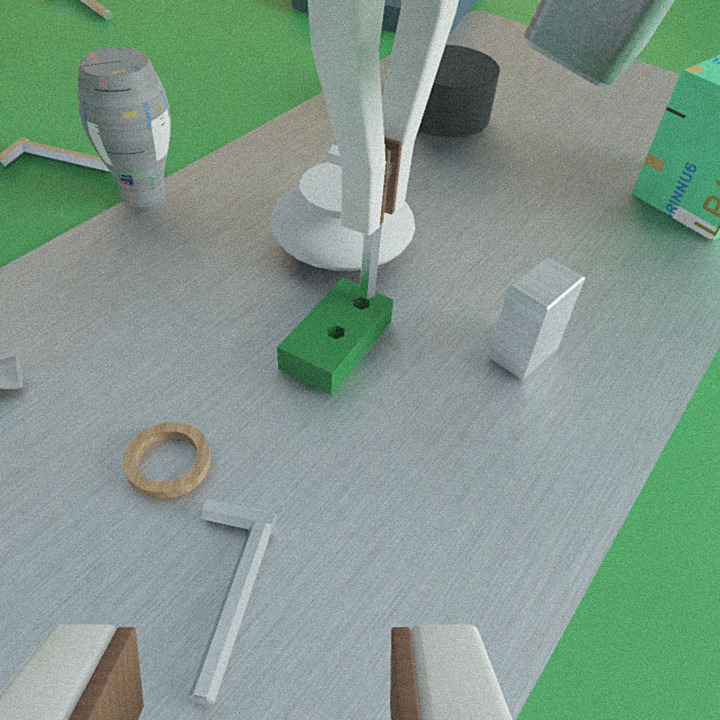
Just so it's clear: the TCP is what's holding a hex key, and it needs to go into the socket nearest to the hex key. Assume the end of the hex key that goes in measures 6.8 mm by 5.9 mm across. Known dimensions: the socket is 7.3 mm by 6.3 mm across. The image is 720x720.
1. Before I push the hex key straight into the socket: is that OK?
No. Swing the hex key's top 5.9 deg closer to the camera, pivoting on its tip. Shift the hex key 2 mm left and 2 mm closer to the camera. Then slide it straight in.
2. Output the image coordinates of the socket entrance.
(361, 303)
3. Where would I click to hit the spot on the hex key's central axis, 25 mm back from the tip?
(372, 237)
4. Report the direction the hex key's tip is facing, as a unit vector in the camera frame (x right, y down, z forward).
[-0.07, 0.74, 0.67]
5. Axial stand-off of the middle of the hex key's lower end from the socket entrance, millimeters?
3 mm
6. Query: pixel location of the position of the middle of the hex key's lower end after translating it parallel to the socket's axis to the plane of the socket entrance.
(366, 300)
